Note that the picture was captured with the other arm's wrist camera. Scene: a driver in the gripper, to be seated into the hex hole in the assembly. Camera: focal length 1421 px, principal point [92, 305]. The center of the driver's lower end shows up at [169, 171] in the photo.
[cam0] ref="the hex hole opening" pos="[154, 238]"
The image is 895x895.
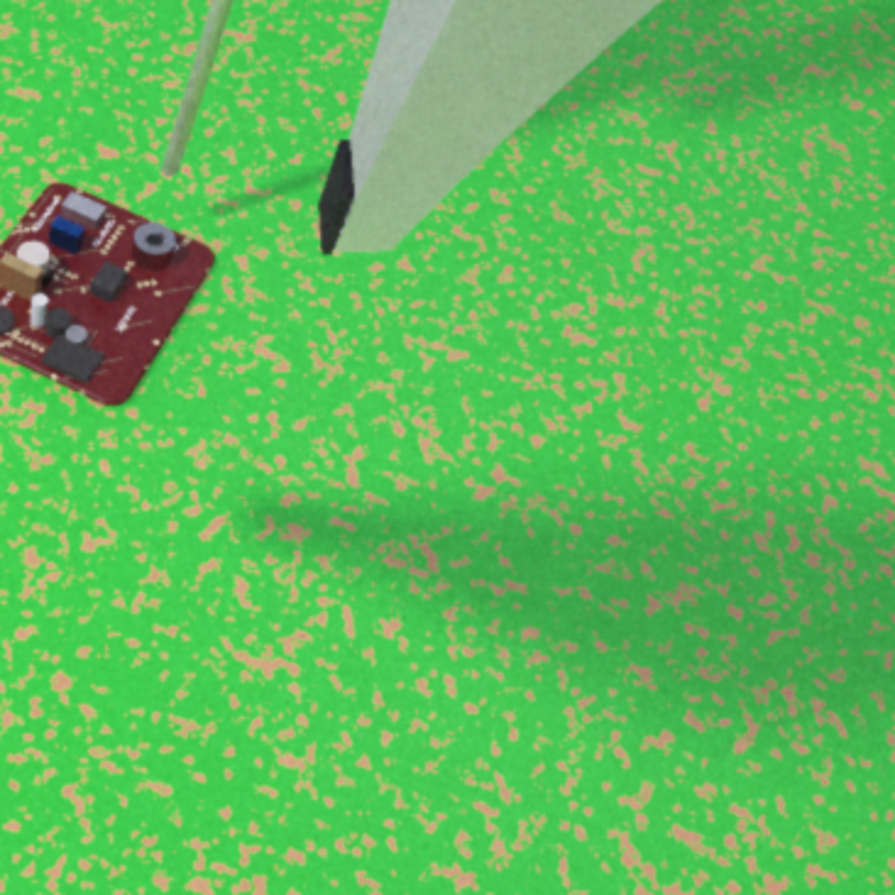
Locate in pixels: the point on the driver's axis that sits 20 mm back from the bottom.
[190, 102]
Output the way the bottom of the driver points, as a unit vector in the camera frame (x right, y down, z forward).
[-0.19, 0.65, 0.73]
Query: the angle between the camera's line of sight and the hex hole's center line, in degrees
42.1
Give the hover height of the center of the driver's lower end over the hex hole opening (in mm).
11.6
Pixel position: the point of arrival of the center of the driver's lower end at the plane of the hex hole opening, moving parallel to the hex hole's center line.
[162, 206]
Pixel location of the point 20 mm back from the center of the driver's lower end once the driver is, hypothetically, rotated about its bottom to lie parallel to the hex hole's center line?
[181, 105]
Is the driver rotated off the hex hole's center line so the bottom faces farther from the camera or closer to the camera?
closer
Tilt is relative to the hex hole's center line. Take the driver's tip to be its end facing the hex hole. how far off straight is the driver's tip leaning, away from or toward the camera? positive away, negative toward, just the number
-3.9°
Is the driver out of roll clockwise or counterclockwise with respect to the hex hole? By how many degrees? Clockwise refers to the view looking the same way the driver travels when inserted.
Hard to tell from this view: probably between 35.0 deg clockwise and 7.0 deg counterclockwise. I'd look again from closer, or from another side.
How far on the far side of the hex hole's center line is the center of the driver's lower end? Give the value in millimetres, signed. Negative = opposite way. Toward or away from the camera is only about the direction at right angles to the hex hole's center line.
10.0
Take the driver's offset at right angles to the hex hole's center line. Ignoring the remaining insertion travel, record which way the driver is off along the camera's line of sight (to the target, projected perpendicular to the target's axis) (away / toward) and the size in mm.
Away, 10.0 mm
